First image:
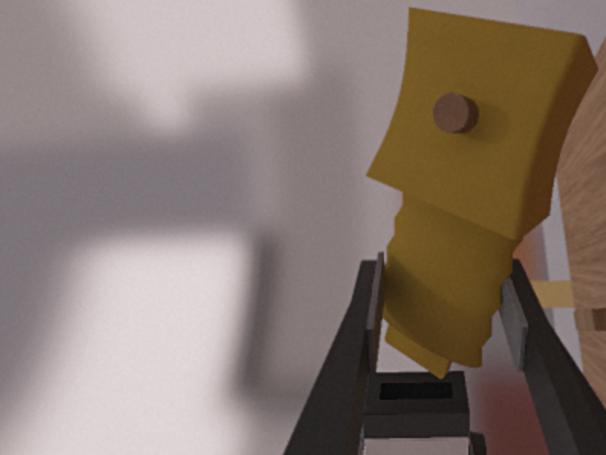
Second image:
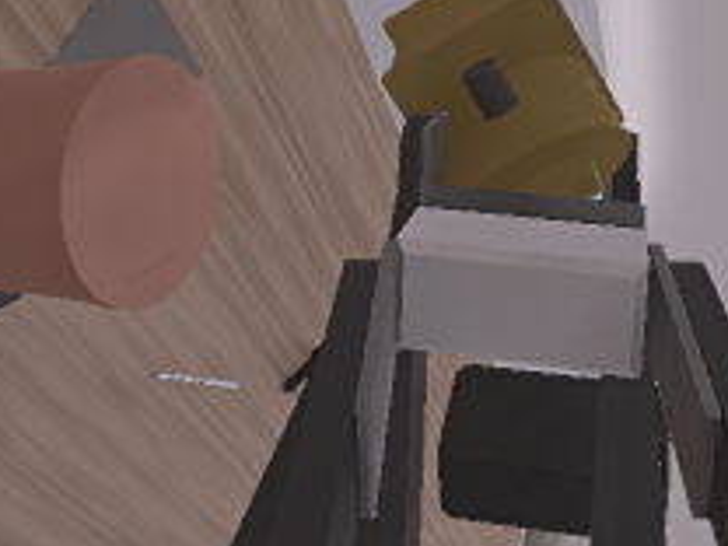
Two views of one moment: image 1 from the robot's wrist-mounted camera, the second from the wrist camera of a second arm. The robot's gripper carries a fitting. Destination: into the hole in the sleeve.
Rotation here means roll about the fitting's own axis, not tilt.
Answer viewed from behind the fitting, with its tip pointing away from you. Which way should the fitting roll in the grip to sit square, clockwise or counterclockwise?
Counterclockwise
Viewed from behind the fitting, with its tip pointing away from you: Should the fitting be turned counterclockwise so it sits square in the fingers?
Yes
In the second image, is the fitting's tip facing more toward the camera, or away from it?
Toward
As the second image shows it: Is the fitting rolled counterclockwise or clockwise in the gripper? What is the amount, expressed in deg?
Counterclockwise, 31 degrees
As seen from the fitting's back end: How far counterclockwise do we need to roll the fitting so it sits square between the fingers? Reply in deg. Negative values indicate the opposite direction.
31
